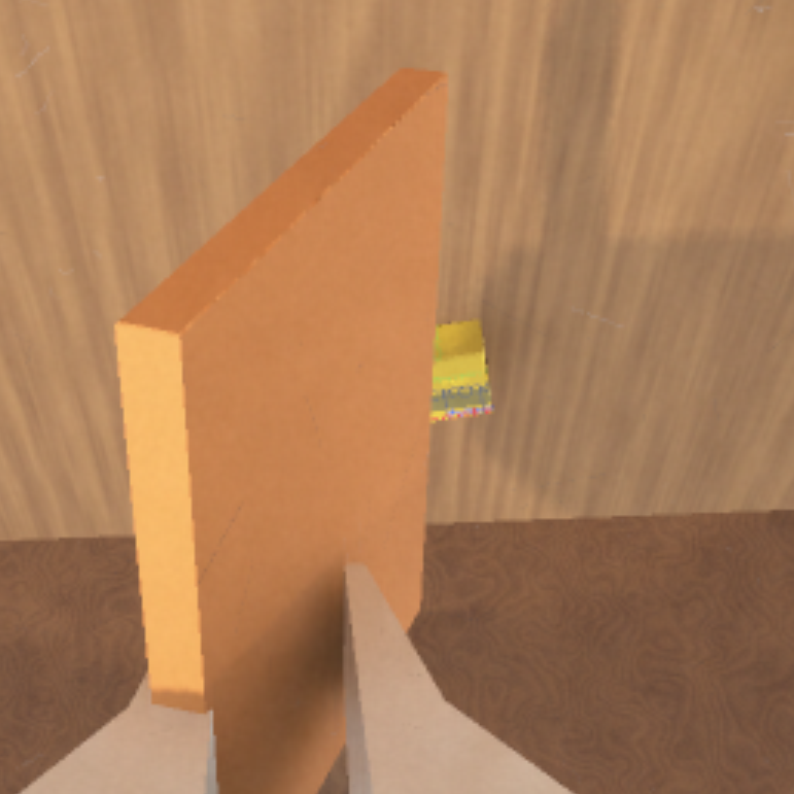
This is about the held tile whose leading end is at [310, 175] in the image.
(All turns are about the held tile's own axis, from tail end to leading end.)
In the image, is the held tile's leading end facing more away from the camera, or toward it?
Toward

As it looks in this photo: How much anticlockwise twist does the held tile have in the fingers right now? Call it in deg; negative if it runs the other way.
-24

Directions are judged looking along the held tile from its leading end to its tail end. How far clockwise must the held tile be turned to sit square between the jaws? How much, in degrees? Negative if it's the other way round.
-24
